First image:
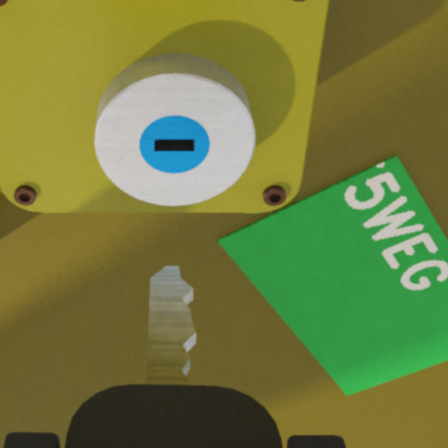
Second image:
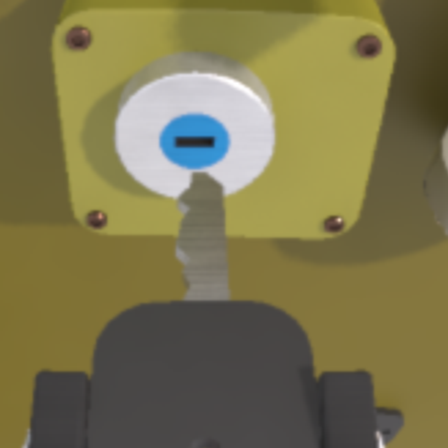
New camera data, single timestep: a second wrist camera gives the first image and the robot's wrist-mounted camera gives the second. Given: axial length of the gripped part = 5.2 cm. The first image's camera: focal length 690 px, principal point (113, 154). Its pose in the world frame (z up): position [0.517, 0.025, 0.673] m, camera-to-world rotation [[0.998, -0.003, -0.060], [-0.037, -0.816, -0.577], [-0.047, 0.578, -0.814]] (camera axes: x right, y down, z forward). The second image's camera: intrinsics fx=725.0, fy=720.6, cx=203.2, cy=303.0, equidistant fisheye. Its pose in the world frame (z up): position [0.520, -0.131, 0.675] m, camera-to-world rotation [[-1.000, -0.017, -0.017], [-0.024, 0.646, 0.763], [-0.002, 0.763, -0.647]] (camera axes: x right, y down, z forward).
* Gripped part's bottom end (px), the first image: (172, 271)
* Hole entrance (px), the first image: (174, 145)
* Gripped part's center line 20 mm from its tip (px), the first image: (172, 364)
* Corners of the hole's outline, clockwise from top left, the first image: (154, 139), (194, 139), (194, 150), (154, 151)
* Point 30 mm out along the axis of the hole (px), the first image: (179, 257)
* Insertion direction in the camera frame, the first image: [0.05, -0.58, 0.81]
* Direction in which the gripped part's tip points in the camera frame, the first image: [0.07, -0.53, 0.85]
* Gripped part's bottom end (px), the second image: (199, 177)
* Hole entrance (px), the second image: (194, 142)
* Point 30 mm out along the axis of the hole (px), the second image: (192, 256)
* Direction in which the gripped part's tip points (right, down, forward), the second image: [-0.02, -0.80, 0.60]
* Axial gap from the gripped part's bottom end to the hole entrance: 22.8 mm
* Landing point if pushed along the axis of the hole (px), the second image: (200, 96)
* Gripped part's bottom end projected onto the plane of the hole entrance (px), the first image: (169, 188)
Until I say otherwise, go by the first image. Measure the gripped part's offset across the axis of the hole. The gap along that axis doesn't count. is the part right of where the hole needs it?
no
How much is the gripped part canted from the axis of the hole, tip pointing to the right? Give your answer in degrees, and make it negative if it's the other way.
1
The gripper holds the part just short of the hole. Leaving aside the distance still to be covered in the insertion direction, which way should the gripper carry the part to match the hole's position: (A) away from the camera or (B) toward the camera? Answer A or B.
B
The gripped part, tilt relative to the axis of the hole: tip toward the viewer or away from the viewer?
Away
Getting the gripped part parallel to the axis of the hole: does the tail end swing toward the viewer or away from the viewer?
Away
